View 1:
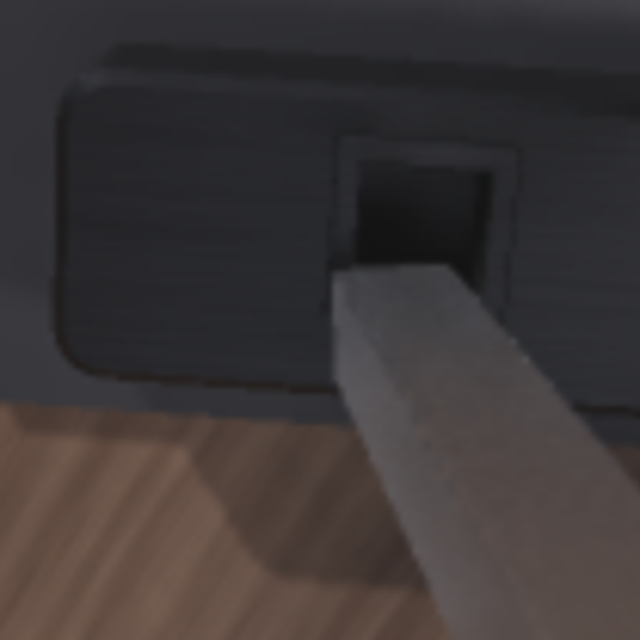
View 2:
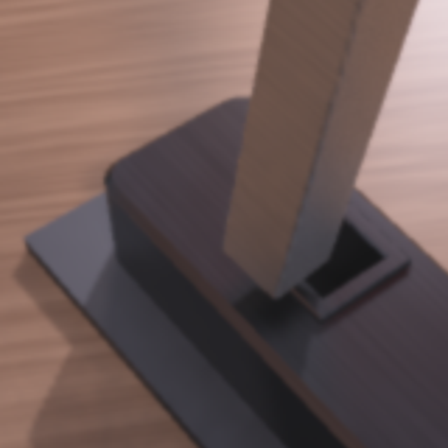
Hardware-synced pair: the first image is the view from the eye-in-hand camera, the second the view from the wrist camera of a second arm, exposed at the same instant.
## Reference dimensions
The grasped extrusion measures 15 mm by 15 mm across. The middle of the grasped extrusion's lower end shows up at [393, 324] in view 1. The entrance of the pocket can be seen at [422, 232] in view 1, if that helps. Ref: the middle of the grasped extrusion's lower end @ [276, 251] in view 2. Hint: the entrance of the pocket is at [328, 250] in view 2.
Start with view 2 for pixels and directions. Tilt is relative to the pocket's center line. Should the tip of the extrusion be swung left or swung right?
It should be swung right.
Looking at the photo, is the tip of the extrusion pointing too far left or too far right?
It's pointing too far left.
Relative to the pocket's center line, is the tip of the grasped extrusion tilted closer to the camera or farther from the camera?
farther
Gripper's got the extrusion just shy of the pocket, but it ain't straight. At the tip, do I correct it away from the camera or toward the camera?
Toward
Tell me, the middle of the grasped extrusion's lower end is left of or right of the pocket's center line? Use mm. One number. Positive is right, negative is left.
-9.8
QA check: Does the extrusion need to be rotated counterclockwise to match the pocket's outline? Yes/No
No
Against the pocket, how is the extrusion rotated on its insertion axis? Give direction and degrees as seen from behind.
Anticlockwise 6°
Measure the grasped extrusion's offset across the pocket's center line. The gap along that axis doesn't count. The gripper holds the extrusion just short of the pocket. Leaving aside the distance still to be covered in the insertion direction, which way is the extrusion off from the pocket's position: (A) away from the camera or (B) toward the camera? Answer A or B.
B
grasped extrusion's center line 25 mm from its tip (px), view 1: [428, 381]
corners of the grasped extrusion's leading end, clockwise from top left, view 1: [331, 270], [451, 262], [453, 378], [335, 386]
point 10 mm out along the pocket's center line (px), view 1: [425, 251]
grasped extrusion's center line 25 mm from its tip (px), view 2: [298, 168]
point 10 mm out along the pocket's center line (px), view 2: [332, 216]
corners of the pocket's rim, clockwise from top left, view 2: [270, 244], [332, 205], [386, 256], [323, 296]
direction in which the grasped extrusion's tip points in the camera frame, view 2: [-0.13, 0.43, 0.89]
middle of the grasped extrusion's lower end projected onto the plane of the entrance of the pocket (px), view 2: [275, 268]
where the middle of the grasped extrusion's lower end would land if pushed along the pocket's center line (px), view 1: [392, 313]
